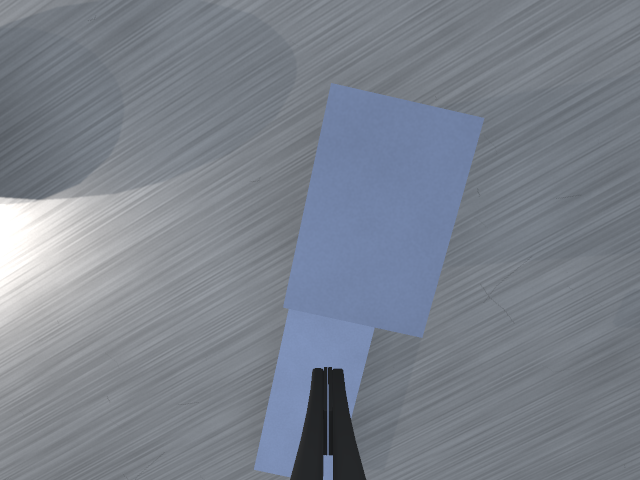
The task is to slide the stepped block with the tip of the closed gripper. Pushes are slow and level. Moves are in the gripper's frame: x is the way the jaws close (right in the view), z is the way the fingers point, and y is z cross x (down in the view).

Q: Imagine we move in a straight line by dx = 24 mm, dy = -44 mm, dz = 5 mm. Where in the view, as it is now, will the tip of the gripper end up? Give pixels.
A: [409, 246]

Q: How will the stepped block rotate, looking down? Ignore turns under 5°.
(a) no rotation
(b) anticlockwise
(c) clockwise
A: b

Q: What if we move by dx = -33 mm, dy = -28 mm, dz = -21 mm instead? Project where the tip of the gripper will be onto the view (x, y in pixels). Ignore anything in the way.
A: [187, 346]

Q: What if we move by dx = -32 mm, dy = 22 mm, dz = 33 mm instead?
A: [250, 379]
